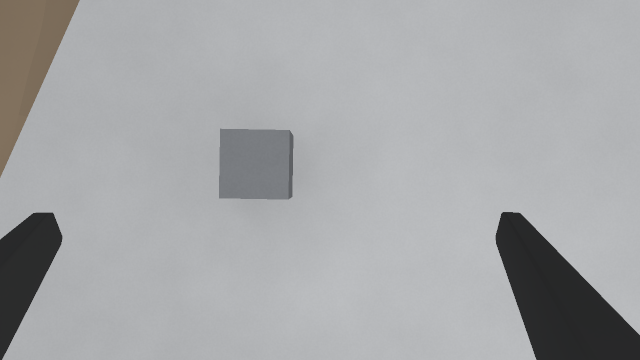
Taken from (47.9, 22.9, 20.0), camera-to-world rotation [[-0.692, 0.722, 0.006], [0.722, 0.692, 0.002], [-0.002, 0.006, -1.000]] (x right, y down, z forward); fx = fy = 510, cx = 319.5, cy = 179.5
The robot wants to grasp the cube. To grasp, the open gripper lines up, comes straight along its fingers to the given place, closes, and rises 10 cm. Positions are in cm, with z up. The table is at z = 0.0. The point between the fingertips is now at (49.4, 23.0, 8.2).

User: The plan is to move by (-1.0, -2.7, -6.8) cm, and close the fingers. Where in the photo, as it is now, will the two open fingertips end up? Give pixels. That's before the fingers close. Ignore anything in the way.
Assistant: (117, 136) and (397, 136)

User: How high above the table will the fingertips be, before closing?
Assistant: 1.5 cm

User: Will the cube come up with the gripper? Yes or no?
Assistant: Yes

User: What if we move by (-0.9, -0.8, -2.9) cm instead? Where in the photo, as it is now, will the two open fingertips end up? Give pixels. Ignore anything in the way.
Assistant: (110, 175) and (464, 175)
